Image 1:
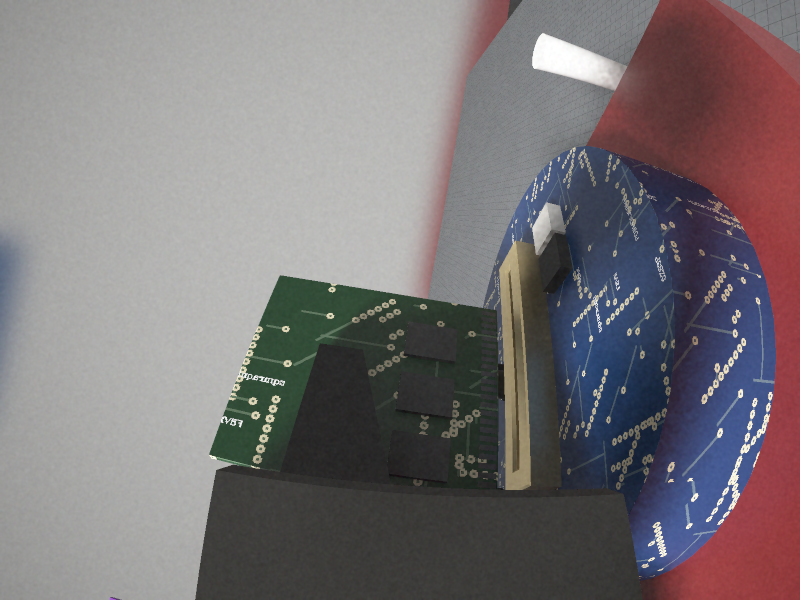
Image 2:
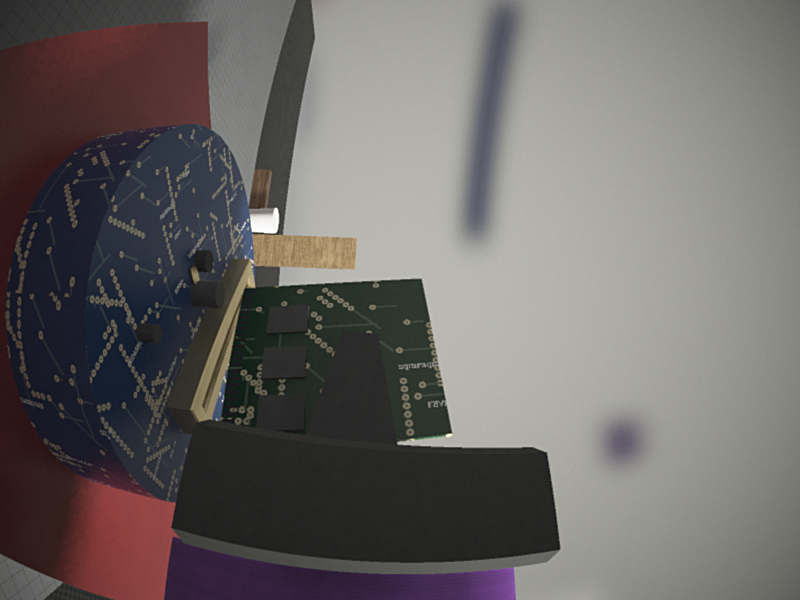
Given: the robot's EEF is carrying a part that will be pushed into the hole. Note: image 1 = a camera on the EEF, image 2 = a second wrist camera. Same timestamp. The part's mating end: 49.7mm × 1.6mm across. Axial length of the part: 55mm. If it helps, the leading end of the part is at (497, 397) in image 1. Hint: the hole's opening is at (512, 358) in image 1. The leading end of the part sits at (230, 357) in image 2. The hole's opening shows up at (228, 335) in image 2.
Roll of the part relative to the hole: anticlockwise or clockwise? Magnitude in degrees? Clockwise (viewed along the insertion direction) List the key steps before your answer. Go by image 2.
Across its leading end, its midline runs from (218, 443) to (244, 291)
Matched to the hole, that would run from (213, 436) to (247, 299)
So it's rolled about 9° anticlockwise
Answer: 9° anticlockwise

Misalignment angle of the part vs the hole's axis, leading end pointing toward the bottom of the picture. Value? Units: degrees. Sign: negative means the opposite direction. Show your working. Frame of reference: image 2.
Leading end at (230, 357)
50 mm back along its center line: (415, 348)
If it were straight, that would be at (415, 366)
The difference has a component of 18.0 px toward the top of the picture
At about 3.77 px/mm, that's 18.0 / 3.77 = 4.8 mm
Its back end leans asin(4.8 / 50) = 6° that way, so its leading end points toward the bottom of the picture
Answer: 6

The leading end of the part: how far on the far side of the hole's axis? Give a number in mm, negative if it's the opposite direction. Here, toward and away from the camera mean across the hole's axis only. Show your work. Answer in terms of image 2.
Image 2: leading end at (230, 357), hole at (228, 335)
Image 1: leading end at (497, 397), hole at (512, 358)
Let g be the gap along the axis, d the offset away from image 2's camera, and s the offset downward in image 2
s ≈ 6.2 mm
In image 2 it looks 0.7 mm out along the axis: 0.94 g + 0.34 d - 0.01 s = 0.7
In image 1 it looks 8.8 mm across the axis (down is positive): -0.94 d + 0.33 s = 8.8
Solving: g = 3.4 mm, d = -7.2 mm
Answer: -7.2

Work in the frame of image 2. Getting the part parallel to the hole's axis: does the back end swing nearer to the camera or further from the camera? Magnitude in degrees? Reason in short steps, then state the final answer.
Leading end at (230, 357)
50 mm back along its center line: (415, 348)
If it were straight, that would be at (415, 366)
The difference has a component of 0.6 px nearer to the camera
At about 0.58 px/mm, that's 0.6 / 0.58 = 1.0 mm
Its back end leans asin(1.0 / 50) = 1° that way, so its leading end points further from the camera
Answer: 1° further
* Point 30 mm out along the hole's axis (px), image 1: (380, 339)
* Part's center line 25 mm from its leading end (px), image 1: (382, 380)
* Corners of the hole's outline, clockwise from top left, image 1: (508, 267), (518, 466), (513, 469), (505, 272)
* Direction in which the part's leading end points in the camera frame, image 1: [0.99, 0.16, -0.01]
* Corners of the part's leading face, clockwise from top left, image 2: (243, 289), (244, 292), (220, 444), (217, 442)
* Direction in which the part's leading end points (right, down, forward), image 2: [-0.99, 0.05, -0.12]
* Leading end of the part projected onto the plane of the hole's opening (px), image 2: (219, 356)
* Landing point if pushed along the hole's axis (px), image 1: (512, 398)

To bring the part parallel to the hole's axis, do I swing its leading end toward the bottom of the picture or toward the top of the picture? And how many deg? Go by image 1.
1° up

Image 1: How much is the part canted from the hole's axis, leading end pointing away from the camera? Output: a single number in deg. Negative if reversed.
-6

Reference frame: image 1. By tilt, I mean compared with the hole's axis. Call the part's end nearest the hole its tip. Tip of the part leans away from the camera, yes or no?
No

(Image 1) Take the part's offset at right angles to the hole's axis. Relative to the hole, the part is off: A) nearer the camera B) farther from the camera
A
